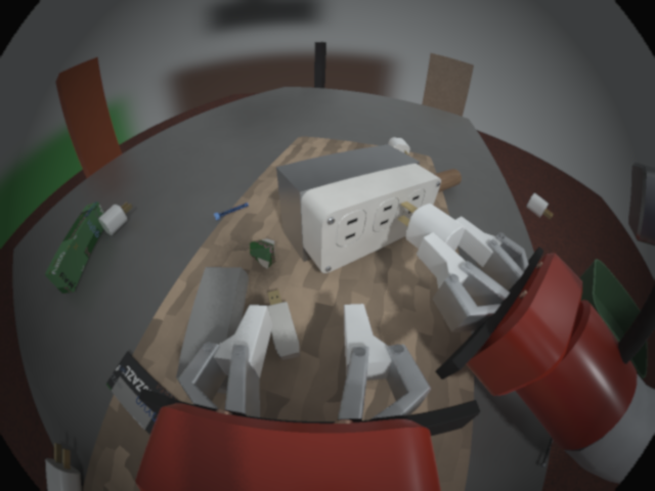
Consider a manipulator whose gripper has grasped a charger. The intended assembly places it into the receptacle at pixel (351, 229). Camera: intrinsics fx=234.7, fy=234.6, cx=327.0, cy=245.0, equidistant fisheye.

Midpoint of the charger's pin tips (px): (401, 210)
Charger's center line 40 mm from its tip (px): (444, 240)
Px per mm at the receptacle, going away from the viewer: 0.9
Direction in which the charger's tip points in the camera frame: [-0.53, -0.57, 0.63]
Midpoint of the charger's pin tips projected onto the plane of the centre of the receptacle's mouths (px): (400, 208)
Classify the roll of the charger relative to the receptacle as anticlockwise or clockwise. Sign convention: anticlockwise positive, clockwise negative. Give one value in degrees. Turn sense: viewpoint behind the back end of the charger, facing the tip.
0
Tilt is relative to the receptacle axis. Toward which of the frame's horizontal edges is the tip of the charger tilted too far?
Toward the bottom edge
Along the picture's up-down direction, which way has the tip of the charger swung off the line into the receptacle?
Downward
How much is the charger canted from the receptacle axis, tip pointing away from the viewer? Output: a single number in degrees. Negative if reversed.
3
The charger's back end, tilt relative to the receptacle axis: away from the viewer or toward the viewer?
Toward
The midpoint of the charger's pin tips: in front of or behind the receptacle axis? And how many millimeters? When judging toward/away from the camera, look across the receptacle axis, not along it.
Behind, 30.6 mm
